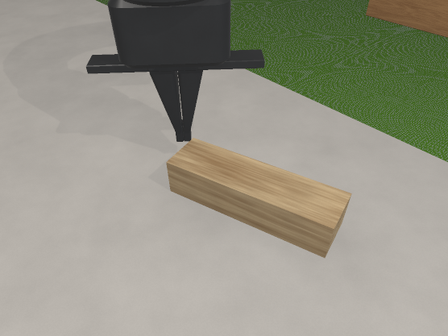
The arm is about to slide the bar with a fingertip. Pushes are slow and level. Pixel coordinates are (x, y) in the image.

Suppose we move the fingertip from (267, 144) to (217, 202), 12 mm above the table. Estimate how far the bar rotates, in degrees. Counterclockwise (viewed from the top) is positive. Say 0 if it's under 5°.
37
